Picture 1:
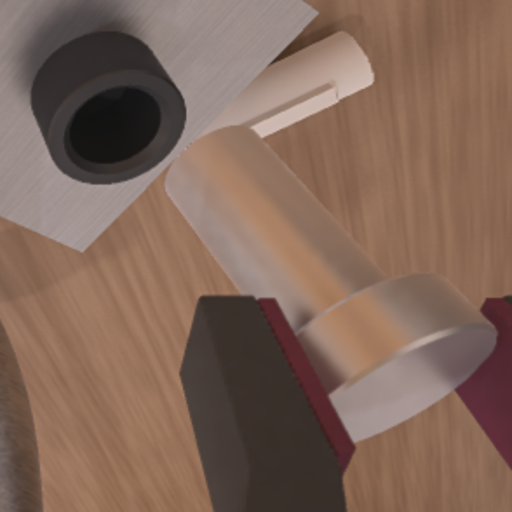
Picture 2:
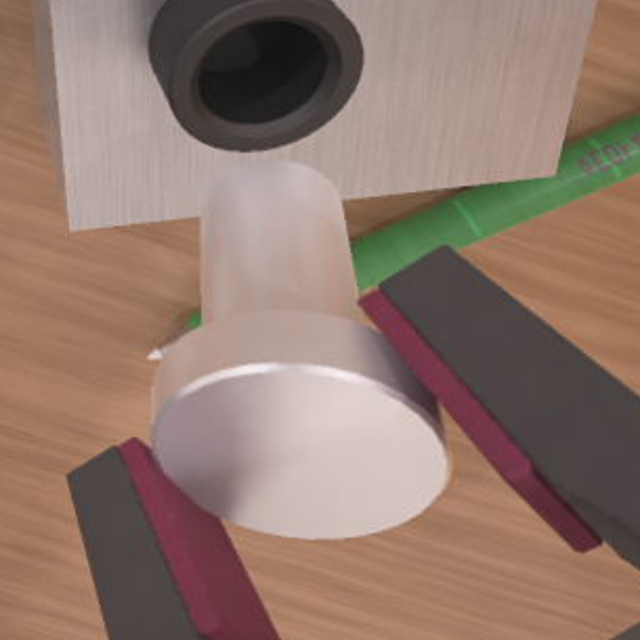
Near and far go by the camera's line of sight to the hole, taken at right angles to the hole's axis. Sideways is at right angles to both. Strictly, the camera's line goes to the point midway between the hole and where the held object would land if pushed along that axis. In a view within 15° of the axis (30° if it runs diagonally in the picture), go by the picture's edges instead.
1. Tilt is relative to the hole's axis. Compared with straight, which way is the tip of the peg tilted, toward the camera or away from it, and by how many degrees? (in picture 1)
Toward the camera, 12°

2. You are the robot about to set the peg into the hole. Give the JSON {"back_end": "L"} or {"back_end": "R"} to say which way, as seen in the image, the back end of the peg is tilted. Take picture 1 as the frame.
{"back_end": "R"}

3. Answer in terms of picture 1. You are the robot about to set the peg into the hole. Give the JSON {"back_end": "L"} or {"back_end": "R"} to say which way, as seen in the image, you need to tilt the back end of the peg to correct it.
{"back_end": "L"}

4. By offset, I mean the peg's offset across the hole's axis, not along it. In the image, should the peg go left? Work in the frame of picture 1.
Yes

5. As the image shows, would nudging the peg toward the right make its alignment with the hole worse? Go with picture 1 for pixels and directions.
Yes
